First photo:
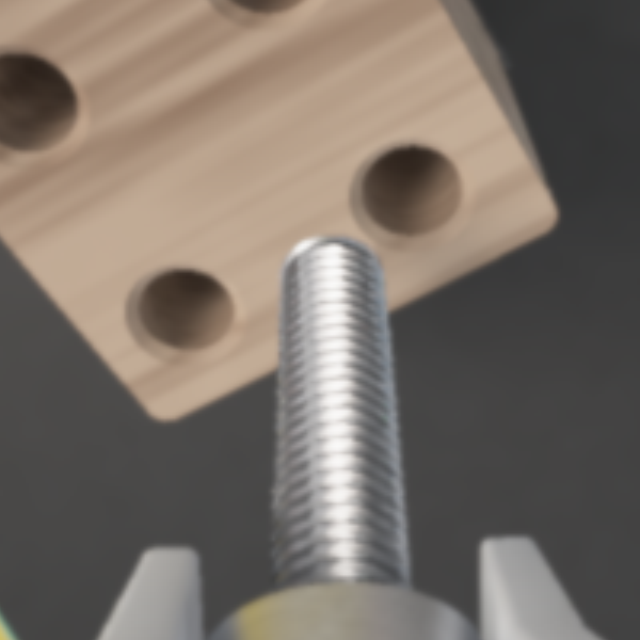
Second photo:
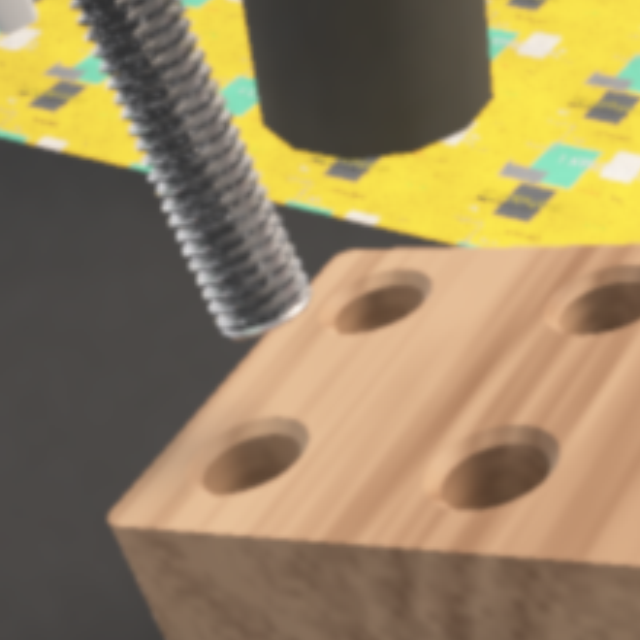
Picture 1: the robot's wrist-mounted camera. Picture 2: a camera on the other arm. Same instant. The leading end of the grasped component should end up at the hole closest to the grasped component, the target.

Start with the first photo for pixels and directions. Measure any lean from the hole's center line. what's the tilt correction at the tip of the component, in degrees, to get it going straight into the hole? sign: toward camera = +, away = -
-7°
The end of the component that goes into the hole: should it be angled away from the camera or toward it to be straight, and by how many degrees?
Away from the camera, 7°
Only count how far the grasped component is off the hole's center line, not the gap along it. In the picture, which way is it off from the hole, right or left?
left
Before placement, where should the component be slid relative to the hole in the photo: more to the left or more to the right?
It should be slid more to the right.
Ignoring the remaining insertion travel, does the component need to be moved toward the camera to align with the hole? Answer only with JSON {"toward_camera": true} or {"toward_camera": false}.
{"toward_camera": true}
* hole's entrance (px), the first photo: (412, 196)
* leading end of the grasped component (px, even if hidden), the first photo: (332, 274)
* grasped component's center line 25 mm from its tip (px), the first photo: (335, 389)
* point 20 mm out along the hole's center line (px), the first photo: (421, 258)
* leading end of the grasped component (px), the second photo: (268, 314)
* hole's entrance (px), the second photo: (247, 455)
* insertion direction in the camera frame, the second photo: [0.31, 0.82, 0.49]
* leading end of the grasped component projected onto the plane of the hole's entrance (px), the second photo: (305, 406)
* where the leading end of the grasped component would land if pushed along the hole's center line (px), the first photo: (331, 219)
